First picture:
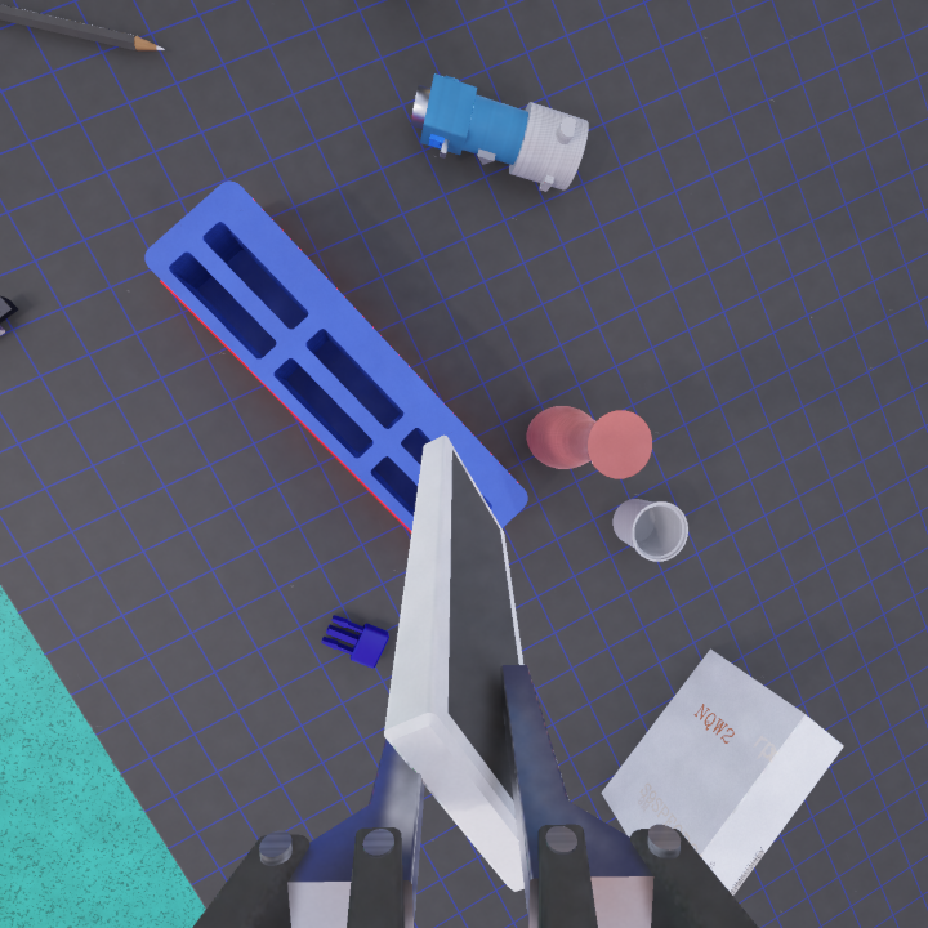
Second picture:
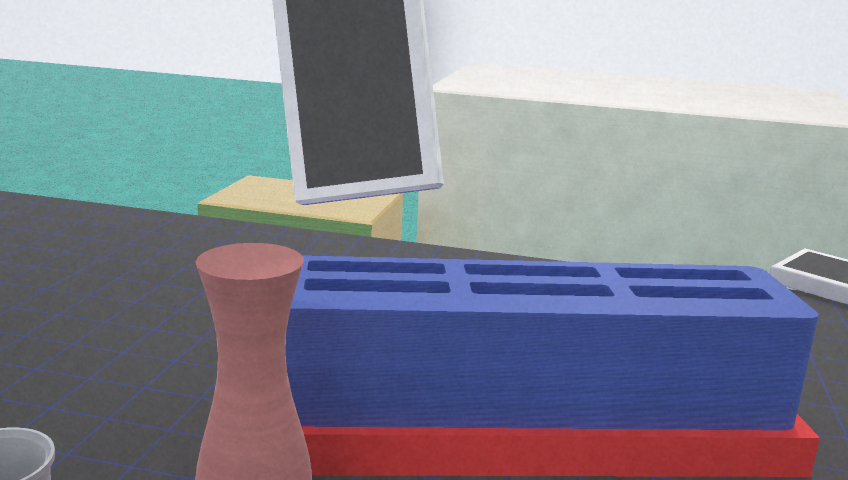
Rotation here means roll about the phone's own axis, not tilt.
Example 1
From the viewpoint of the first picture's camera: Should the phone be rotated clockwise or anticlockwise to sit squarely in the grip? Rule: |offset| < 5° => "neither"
clockwise
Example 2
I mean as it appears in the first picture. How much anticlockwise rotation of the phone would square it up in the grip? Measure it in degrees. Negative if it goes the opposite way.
-28
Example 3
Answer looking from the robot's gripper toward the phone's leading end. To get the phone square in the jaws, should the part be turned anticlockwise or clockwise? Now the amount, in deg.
28° clockwise
